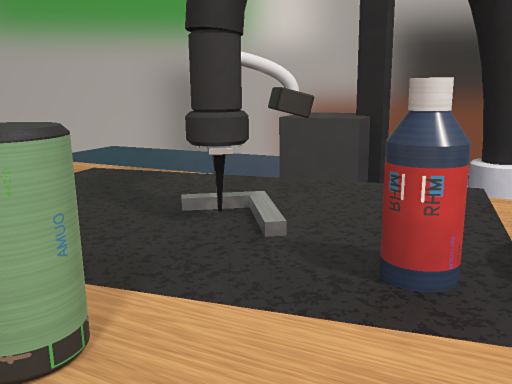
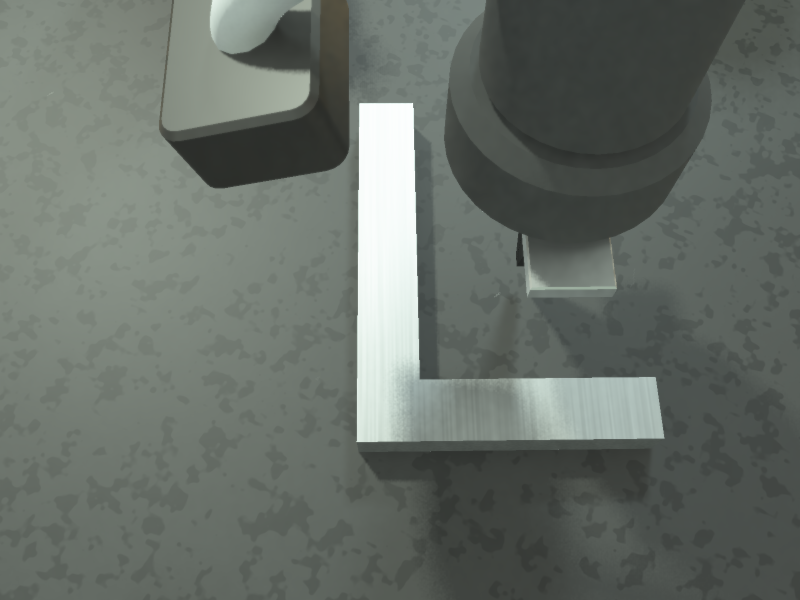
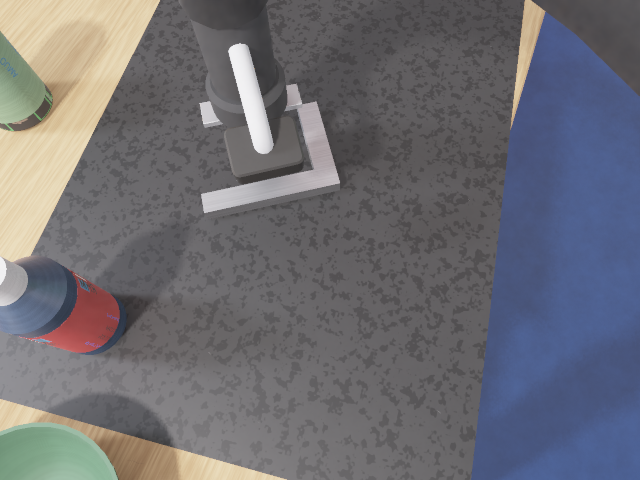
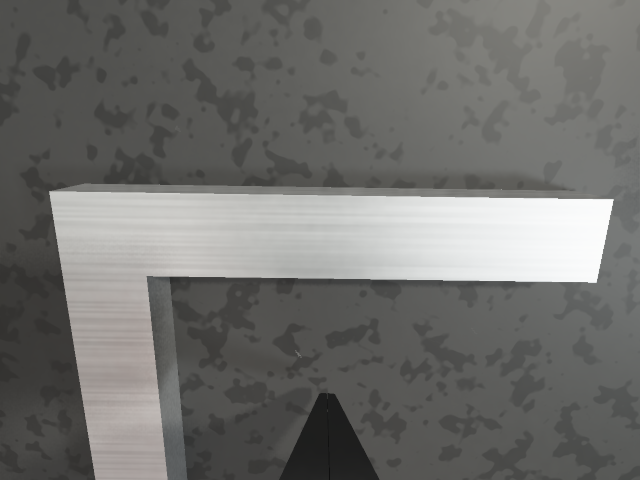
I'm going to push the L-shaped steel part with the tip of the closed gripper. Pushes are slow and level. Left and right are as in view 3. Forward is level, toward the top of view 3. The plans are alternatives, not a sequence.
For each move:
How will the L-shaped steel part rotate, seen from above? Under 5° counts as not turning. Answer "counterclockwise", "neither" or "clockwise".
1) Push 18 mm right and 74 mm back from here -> counterclockwise
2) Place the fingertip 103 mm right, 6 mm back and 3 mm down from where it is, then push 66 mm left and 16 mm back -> neither
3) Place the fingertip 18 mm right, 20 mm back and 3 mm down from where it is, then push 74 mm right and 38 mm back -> clockwise
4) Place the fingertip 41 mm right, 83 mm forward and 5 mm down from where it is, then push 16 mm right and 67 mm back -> clockwise
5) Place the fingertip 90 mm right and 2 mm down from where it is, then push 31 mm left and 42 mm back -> clockwise
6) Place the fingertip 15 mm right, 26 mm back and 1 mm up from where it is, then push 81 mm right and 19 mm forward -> neither
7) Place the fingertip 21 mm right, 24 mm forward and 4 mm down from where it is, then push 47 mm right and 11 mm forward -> clockwise
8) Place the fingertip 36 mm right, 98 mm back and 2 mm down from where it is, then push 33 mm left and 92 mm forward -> clockwise
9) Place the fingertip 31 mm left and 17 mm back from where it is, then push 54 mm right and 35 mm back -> counterclockwise
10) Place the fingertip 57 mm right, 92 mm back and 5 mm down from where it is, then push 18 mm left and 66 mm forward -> counterclockwise
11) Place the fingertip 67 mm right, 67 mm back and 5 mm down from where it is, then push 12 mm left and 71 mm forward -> counterclockwise
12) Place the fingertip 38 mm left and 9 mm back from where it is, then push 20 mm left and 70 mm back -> counterclockwise
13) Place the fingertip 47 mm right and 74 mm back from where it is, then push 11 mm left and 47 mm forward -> counterclockwise
